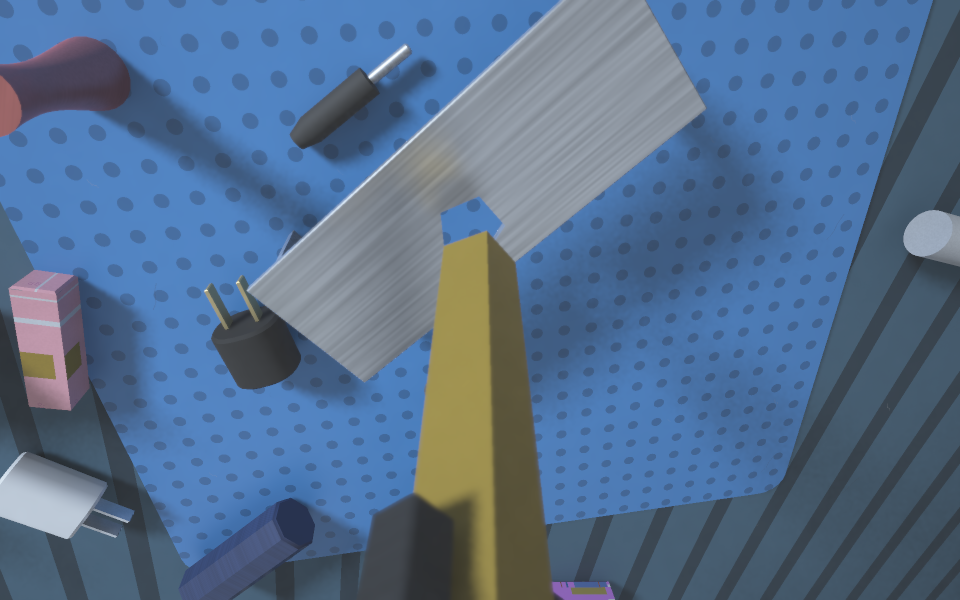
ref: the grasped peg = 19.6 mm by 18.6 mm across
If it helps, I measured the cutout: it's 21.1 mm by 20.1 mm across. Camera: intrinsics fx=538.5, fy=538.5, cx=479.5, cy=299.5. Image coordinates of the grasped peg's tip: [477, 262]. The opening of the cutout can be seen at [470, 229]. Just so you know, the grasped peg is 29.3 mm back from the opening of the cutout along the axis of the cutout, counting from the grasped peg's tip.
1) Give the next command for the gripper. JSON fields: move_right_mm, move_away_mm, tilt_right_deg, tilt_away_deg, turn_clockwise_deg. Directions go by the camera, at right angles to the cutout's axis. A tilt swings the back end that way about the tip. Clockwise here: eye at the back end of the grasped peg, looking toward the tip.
{"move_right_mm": 0.9, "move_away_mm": 2.3, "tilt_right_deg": 8, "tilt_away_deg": -2, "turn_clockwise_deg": 0}

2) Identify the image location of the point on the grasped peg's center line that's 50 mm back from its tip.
[475, 389]

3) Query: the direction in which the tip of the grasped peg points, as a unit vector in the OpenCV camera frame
[0.00, -0.54, 0.84]

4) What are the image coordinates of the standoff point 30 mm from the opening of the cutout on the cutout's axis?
[482, 269]

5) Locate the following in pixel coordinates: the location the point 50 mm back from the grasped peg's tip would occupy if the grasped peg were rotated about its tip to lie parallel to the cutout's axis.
[508, 373]

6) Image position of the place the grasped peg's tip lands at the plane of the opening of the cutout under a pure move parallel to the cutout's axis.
[465, 223]

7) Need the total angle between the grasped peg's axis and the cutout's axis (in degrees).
8°
